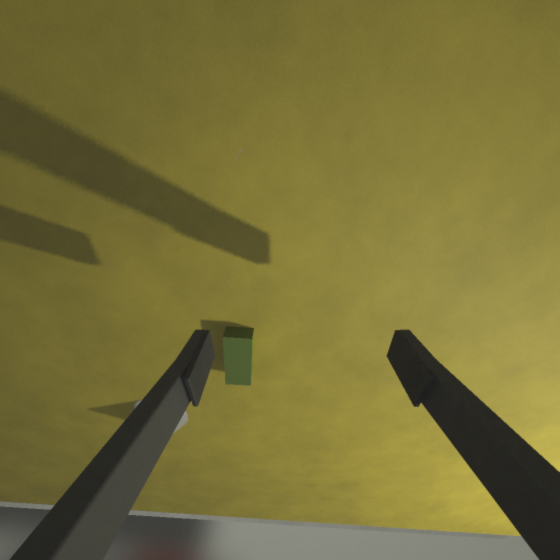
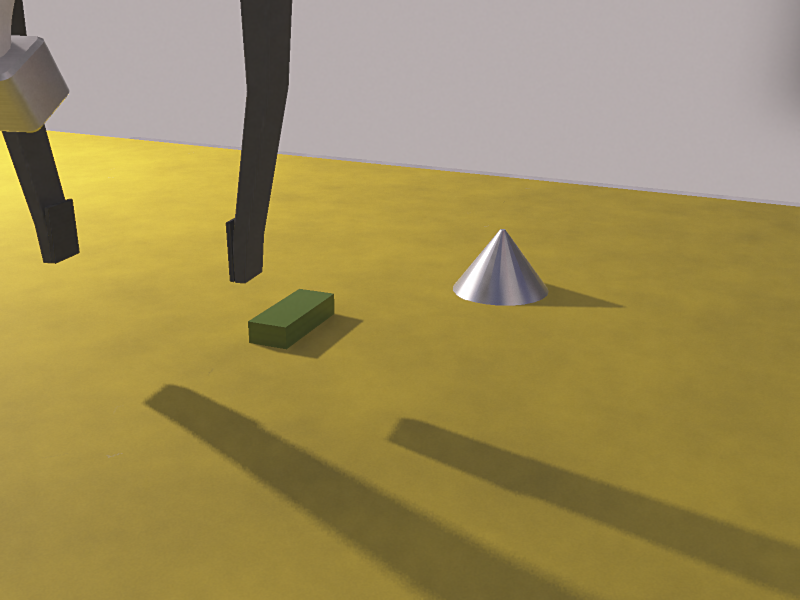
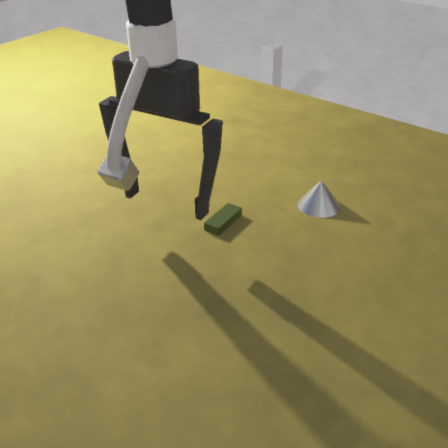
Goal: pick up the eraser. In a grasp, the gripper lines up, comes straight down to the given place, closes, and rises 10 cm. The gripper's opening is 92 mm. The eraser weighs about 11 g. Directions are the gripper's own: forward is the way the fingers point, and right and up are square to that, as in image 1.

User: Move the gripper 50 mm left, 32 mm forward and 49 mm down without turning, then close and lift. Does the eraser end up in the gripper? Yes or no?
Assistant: No

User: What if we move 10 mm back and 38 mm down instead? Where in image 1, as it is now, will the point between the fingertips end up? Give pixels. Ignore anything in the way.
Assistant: (299, 405)

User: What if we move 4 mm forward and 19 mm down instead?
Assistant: (299, 361)

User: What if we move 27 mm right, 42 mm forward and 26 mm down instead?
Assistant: (330, 327)

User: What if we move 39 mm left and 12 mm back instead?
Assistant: (220, 362)

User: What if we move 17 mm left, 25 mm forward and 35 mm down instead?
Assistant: (272, 353)

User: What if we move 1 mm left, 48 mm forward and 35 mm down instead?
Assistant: (293, 331)
